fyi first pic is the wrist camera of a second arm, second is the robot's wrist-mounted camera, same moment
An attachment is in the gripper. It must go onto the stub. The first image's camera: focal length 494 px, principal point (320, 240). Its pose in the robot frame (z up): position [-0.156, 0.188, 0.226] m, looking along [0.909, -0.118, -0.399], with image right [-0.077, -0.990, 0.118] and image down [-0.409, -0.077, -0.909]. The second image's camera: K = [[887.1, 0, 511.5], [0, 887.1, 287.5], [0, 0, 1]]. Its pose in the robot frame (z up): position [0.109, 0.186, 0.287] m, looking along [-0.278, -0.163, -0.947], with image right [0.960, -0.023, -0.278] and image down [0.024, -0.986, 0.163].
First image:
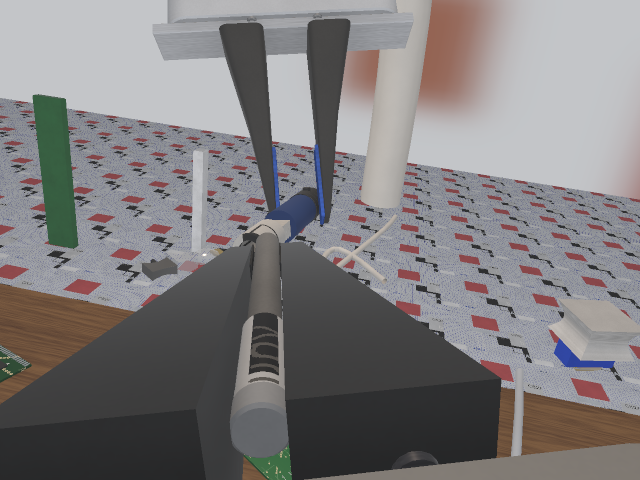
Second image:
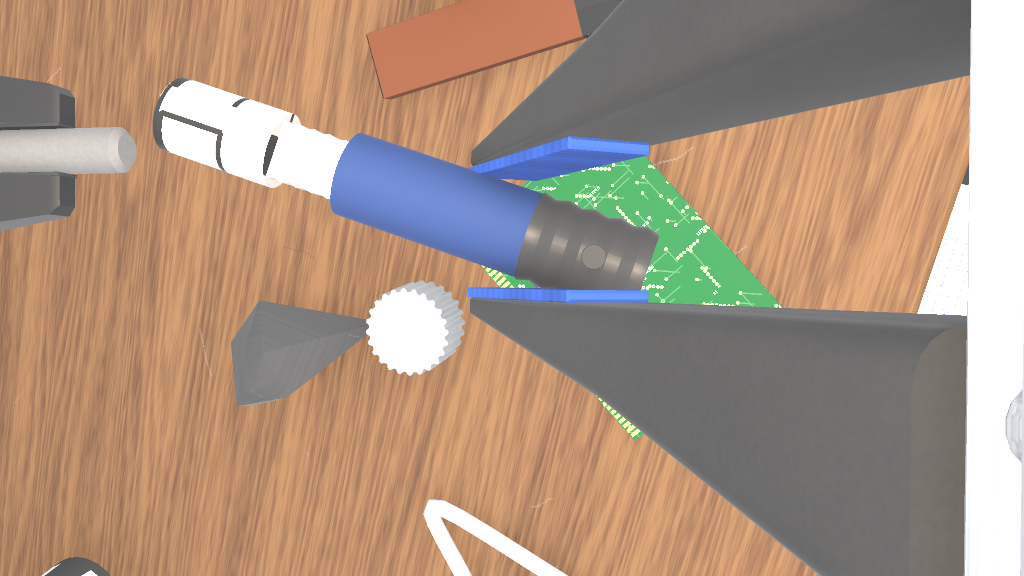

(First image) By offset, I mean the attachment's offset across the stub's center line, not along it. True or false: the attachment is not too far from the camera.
False
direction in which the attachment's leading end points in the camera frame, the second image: [-0.94, -0.33, 0.12]
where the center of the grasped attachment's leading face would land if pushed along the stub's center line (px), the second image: (142, 115)
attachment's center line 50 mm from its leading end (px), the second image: (432, 202)
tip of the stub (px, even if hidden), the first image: (267, 242)
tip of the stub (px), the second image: (127, 150)
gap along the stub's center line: 6.2 mm
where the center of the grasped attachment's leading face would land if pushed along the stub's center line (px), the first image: (248, 257)
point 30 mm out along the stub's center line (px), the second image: (290, 146)
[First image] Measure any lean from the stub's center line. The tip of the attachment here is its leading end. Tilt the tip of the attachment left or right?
Right
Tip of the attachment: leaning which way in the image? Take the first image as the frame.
Left
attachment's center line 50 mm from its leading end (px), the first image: (290, 218)
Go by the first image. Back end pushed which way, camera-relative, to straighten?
Away from the camera.
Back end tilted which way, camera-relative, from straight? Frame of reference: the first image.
Toward the camera.
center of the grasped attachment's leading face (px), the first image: (249, 251)
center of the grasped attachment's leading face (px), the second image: (174, 114)
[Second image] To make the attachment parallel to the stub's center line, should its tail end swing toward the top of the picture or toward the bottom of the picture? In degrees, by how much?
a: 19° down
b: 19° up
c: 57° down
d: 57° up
b
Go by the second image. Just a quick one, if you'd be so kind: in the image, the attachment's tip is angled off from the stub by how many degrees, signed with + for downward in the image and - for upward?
-19°
